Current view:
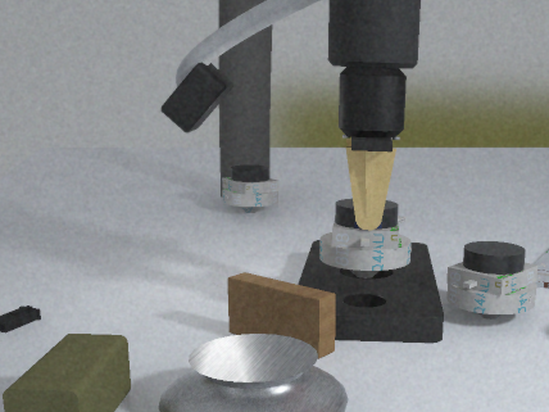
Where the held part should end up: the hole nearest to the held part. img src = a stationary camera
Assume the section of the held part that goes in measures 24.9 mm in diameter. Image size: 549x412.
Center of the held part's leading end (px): [364, 275]
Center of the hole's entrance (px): [364, 300]
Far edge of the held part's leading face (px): [364, 273]
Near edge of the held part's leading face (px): [364, 278]
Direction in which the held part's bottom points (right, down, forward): [-0.03, 0.96, 0.29]
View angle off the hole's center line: 72°
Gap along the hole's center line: 12.0 mm
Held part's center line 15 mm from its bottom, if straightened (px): [365, 253]
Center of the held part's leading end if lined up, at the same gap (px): [365, 282]
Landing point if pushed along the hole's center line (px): [364, 293]
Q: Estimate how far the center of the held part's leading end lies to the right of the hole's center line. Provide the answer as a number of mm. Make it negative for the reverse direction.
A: -0.6
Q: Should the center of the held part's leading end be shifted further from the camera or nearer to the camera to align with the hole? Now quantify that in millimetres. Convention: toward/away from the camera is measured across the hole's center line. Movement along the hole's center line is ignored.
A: Can't tell exactly from this view: probably between 22.0 mm nearer and 11.0 mm nearer. I'd look again from closer, or from another side.
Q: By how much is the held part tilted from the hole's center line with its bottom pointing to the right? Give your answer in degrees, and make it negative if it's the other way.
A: 0
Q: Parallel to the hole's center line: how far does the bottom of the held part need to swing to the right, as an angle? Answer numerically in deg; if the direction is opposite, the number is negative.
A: 0
